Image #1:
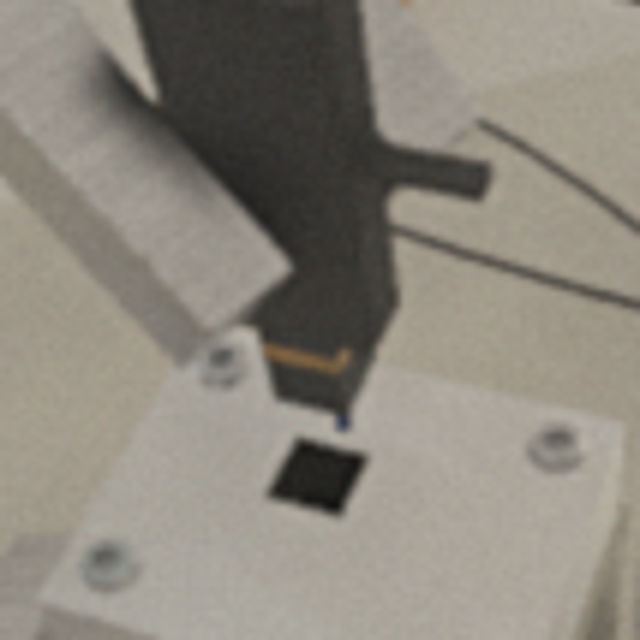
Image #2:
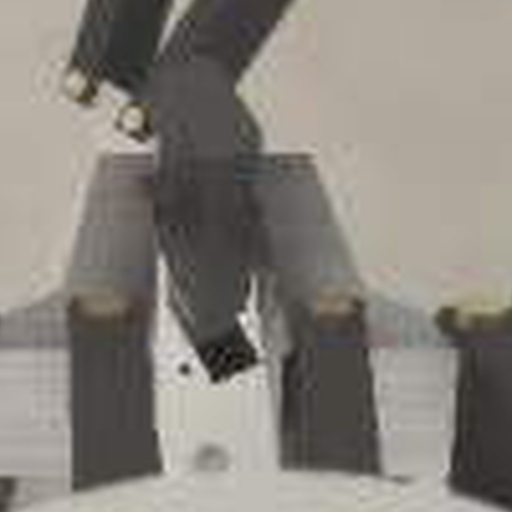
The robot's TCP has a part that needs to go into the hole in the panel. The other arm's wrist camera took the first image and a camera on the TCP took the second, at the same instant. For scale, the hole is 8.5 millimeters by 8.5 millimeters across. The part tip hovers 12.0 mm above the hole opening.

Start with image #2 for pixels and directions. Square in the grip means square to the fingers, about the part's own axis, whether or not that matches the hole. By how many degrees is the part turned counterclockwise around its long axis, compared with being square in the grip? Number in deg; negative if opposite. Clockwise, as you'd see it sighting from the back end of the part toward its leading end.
25

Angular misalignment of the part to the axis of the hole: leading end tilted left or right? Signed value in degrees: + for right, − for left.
-3

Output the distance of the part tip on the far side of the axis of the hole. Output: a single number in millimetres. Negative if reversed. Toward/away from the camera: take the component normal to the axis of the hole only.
0

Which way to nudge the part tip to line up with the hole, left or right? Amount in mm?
Right, 3 mm

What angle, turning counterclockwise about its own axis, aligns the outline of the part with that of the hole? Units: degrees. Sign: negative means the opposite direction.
0

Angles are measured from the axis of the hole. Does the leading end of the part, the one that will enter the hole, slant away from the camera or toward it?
toward

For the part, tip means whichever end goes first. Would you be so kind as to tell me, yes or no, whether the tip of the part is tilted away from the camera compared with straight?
No

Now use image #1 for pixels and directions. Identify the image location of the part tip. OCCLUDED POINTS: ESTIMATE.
[326, 381]

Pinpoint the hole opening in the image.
[318, 476]

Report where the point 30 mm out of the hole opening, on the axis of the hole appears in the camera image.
[279, 272]

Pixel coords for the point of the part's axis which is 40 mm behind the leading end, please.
[258, 65]

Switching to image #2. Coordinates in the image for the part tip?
[201, 318]

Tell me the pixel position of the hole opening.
[225, 351]

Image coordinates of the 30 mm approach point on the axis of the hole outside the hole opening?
[220, 252]

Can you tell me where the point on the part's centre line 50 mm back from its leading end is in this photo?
[209, 106]

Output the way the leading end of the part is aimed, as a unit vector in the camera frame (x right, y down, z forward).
[0.00, 0.63, 0.78]

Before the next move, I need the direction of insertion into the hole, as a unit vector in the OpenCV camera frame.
[0.06, 0.60, 0.79]

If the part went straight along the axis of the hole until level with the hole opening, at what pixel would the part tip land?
[204, 355]

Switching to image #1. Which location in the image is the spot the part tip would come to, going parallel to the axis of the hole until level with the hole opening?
[338, 454]
